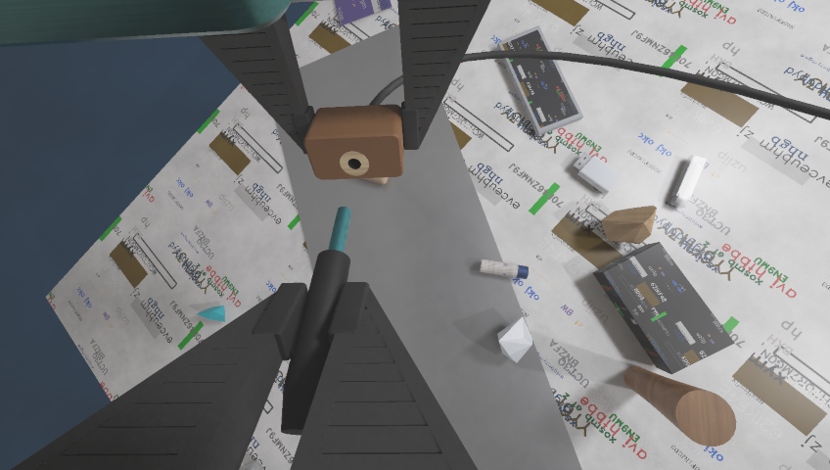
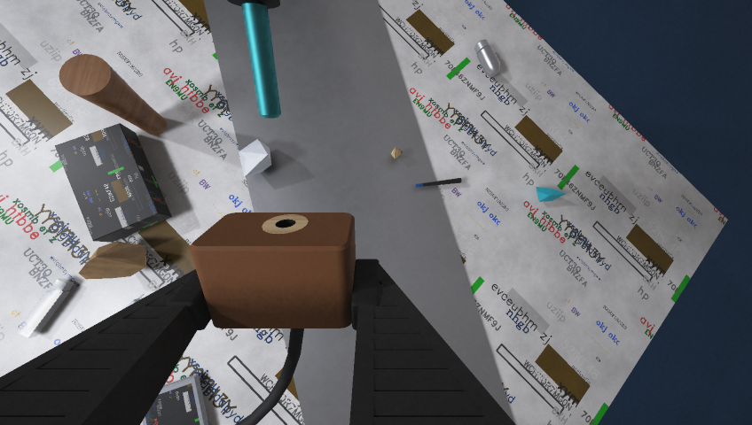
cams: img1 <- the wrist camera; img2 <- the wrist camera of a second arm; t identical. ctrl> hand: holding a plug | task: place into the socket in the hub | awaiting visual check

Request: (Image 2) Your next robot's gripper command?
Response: It's lined up and straight, so push it straight in.

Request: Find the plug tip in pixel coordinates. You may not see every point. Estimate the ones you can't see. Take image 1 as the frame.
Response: (344, 210)

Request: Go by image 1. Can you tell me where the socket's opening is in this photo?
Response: (354, 163)

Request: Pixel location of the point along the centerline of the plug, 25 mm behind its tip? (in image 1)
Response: (328, 283)

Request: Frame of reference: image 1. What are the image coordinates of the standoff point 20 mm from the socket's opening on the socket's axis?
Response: (345, 204)

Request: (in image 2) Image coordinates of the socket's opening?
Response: (285, 223)

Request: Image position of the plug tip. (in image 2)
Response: (270, 117)

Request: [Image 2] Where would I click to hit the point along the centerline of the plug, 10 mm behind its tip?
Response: (262, 57)

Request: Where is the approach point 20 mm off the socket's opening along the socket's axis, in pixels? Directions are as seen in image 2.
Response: (272, 130)

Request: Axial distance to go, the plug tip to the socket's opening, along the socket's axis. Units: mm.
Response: 22.4 mm

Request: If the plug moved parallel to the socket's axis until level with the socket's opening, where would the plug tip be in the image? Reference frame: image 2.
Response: (285, 223)

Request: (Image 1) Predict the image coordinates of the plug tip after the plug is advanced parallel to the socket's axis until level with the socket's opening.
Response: (354, 164)
